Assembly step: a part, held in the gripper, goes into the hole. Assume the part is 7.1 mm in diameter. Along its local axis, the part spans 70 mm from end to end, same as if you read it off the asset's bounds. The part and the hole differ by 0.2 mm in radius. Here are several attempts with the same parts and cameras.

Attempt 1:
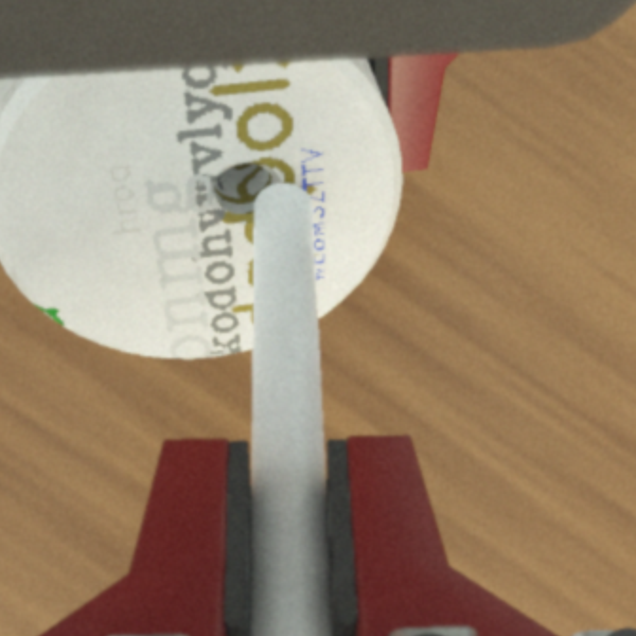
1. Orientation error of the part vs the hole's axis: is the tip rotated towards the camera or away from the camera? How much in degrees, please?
1.5° away
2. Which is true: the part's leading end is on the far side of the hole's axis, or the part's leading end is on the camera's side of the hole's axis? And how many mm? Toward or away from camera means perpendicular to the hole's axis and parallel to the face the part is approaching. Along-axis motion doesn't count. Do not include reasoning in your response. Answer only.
2.0 mm to the far side
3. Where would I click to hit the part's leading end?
(283, 207)
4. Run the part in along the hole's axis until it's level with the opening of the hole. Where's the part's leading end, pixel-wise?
(280, 198)
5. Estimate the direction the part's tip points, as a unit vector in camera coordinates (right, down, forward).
[-0.05, -0.76, 0.65]

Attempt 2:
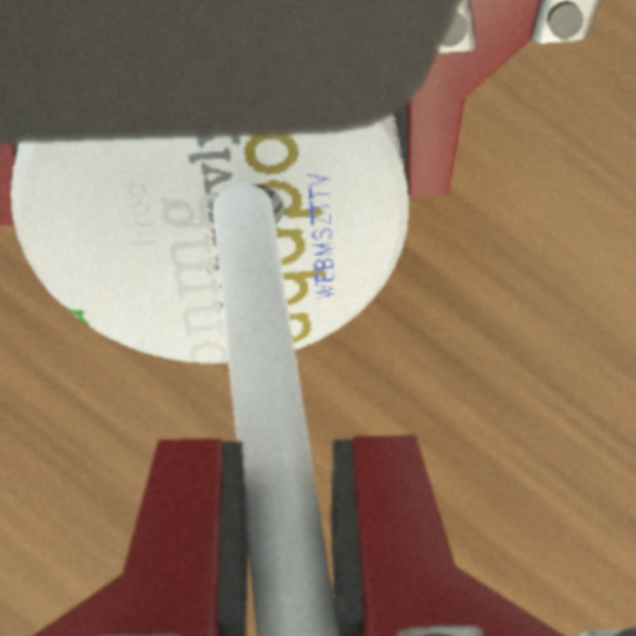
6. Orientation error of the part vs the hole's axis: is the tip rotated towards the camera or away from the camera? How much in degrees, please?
0.0°
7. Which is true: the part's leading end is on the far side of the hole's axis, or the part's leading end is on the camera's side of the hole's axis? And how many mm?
5.2 mm to the camera's side
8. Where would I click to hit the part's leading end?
(242, 208)
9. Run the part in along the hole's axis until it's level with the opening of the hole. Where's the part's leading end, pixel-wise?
(242, 178)
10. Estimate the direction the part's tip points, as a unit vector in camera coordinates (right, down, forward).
[-0.14, -0.75, 0.64]

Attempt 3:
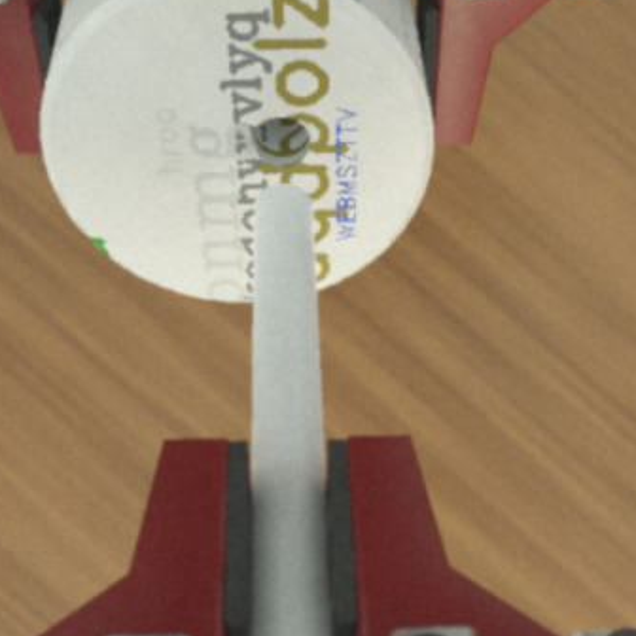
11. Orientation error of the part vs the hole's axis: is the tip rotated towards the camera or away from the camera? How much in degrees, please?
0.0°
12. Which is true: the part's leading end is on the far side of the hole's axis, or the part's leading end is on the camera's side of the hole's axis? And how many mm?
0.0 mm
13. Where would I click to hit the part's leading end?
(283, 207)
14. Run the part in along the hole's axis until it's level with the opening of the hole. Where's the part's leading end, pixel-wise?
(282, 146)
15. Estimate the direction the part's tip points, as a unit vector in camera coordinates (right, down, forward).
[-0.05, -0.76, 0.65]

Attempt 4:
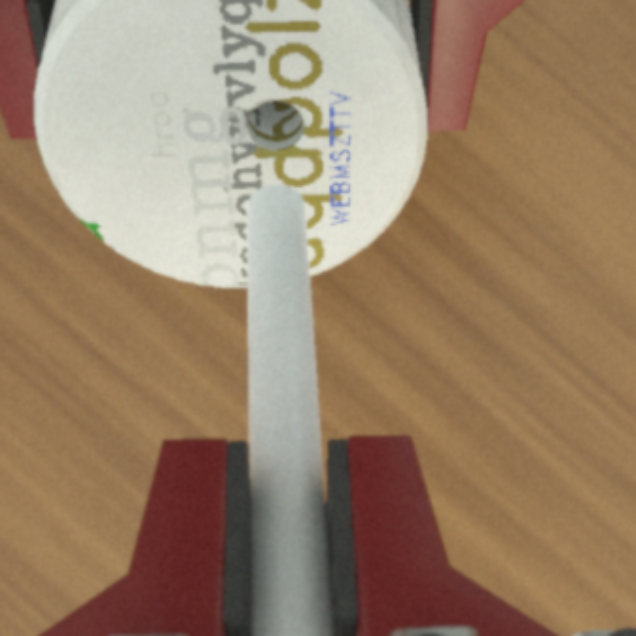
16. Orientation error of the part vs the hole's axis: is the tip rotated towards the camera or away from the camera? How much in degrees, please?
0.2° away
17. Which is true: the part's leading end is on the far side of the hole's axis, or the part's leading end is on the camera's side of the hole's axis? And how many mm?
1.4 mm to the far side
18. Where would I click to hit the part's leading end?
(276, 209)
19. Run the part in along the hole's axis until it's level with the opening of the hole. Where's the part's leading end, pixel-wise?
(275, 139)
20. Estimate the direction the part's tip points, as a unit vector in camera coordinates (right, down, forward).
[-0.07, -0.76, 0.65]

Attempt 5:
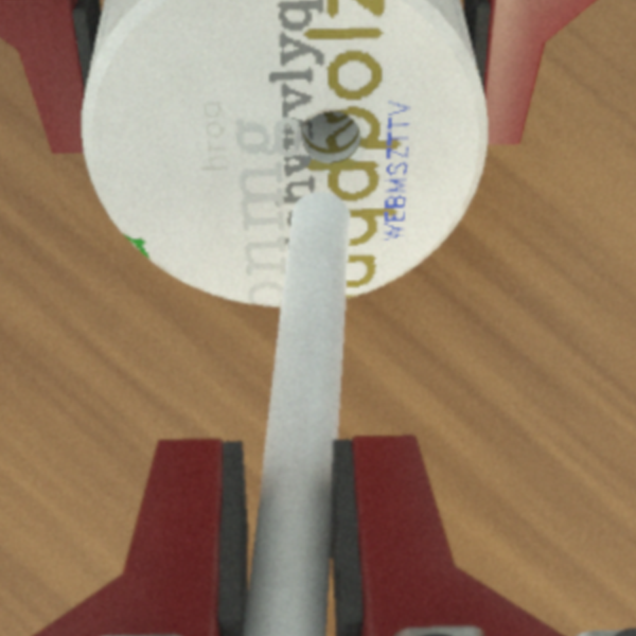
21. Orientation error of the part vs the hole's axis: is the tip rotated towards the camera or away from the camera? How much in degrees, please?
0.3° away
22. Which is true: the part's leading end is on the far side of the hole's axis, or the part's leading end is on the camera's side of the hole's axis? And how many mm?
4.6 mm to the far side
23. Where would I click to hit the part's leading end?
(321, 216)
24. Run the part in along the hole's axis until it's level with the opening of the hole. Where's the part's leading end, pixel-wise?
(318, 174)
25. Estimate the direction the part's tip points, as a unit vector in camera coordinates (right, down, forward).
[0.03, -0.74, 0.67]

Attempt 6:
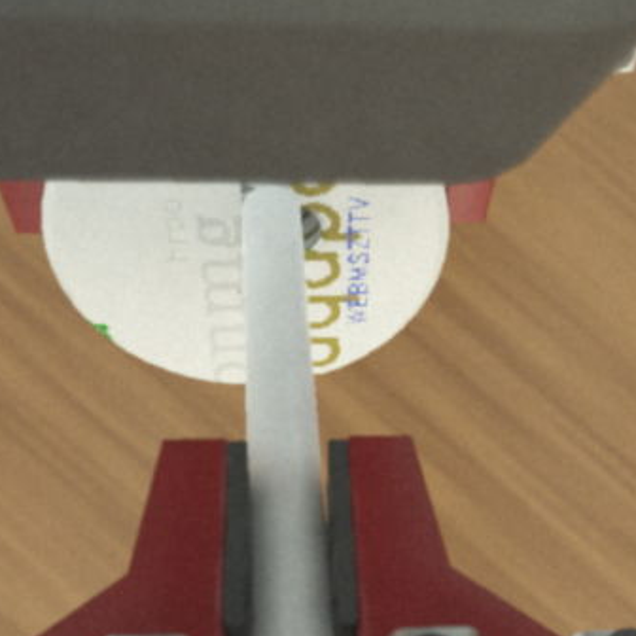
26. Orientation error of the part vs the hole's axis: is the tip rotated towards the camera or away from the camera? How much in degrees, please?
0.3° away
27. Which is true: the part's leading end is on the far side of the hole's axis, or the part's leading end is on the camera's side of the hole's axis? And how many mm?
4.2 mm to the camera's side
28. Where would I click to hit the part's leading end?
(270, 210)
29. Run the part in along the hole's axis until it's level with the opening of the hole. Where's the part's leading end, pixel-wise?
(270, 207)
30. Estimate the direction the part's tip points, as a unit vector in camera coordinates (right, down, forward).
[-0.08, -0.75, 0.65]

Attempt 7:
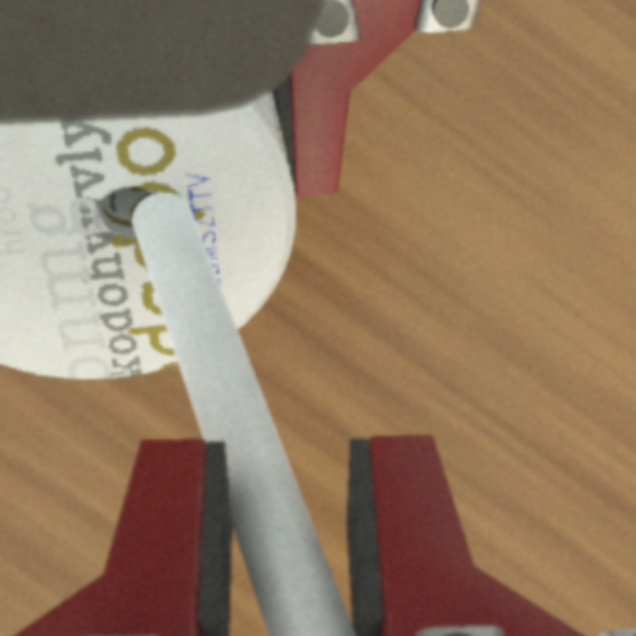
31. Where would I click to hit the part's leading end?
(162, 218)
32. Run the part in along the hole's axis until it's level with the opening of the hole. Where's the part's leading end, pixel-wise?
(161, 214)
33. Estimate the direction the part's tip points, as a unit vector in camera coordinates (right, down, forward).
[-0.32, -0.72, 0.61]

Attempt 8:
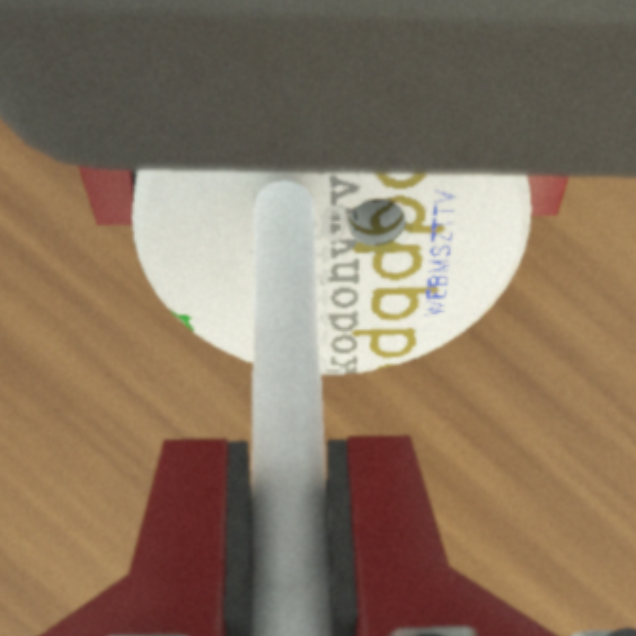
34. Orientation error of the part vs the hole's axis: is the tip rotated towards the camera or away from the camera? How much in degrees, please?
0.2° towards
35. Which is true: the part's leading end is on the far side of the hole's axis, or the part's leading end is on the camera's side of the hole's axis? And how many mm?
6.1 mm to the camera's side
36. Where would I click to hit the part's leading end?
(284, 205)
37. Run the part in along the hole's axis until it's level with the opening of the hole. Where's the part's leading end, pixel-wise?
(284, 192)
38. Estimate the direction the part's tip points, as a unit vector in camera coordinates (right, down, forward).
[-0.05, -0.76, 0.64]
